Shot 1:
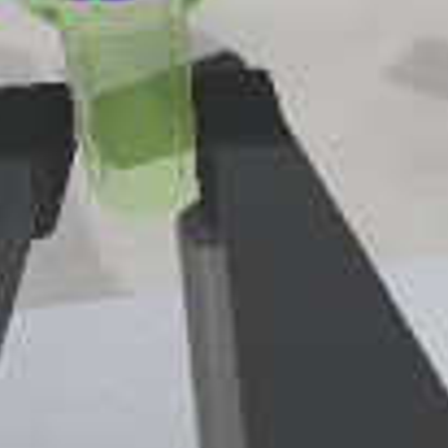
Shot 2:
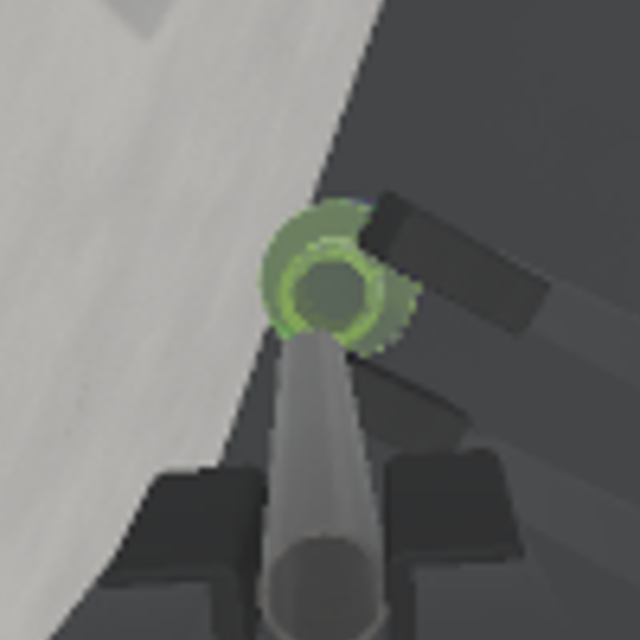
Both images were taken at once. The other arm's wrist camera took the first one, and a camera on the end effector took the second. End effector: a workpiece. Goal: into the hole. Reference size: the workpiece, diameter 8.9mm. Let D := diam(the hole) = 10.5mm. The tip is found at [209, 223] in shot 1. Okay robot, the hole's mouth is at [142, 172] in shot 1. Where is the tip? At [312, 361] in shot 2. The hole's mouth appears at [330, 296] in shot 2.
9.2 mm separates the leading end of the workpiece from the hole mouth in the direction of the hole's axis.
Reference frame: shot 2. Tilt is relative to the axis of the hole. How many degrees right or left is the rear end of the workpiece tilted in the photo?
3° right.
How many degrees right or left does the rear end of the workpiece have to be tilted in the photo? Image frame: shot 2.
3° left.
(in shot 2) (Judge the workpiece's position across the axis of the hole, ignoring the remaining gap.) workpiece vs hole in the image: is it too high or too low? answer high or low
low
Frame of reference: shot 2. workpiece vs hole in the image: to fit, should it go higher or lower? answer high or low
high
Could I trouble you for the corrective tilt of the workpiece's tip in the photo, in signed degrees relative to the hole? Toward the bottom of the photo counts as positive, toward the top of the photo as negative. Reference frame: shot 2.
+2°
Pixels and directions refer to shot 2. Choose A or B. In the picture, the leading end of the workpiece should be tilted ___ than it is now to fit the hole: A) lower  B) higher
A
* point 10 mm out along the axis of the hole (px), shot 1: [148, 216]
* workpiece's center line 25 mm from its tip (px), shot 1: [216, 328]
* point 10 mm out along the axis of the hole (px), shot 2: [328, 300]
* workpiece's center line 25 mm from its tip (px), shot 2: [314, 384]
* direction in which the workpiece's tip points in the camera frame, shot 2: [-0.01, -0.16, 0.99]
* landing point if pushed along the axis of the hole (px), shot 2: [315, 355]
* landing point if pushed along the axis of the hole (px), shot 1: [206, 182]
